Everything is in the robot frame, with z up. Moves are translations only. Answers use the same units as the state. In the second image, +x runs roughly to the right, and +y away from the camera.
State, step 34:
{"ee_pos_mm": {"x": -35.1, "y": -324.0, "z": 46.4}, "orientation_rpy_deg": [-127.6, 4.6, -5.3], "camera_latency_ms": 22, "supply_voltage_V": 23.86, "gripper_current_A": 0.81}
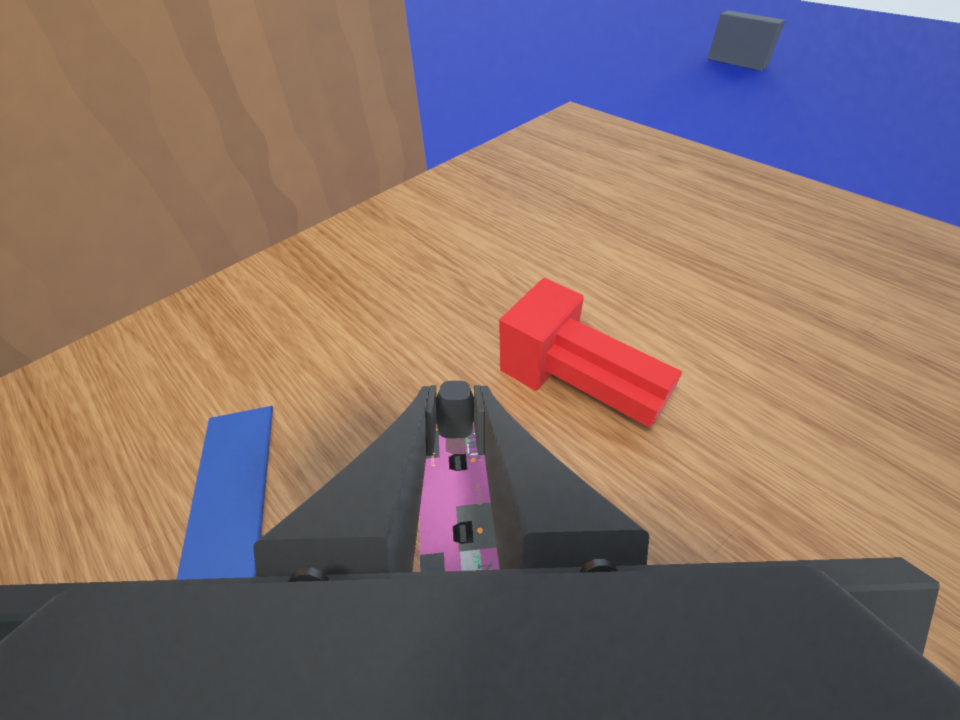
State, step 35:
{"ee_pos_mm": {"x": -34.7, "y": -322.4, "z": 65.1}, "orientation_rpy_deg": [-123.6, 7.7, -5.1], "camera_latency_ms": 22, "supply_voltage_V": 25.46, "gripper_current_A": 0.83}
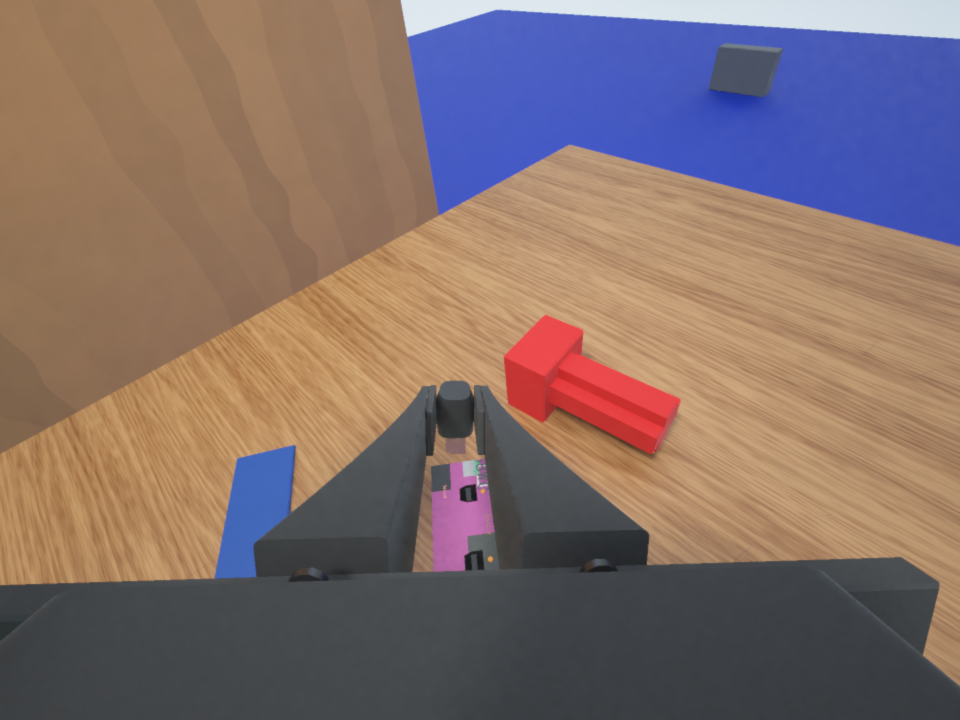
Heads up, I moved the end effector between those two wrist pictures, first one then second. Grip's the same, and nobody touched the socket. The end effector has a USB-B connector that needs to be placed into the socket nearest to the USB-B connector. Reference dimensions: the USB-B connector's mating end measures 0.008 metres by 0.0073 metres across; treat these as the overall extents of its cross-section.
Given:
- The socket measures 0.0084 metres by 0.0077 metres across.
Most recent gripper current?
0.83 A
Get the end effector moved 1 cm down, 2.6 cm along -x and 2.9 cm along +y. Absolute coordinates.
{"x": -60.7, "y": -293.4, "z": 55.1}
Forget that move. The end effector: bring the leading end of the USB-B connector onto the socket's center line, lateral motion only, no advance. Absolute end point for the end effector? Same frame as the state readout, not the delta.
{"x": -34.5, "y": -320.3, "z": 65.1}
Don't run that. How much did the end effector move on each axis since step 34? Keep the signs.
{"x": 0.4, "y": 1.6, "z": 18.7}
